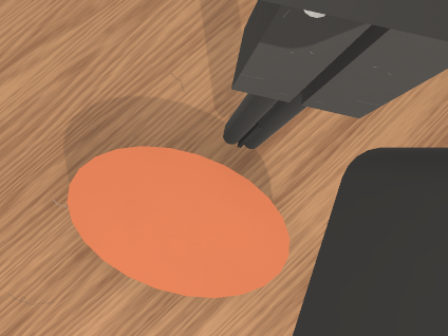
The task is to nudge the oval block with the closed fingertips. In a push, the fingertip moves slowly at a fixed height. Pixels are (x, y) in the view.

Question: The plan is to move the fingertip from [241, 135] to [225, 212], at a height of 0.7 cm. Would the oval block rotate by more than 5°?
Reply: Yes
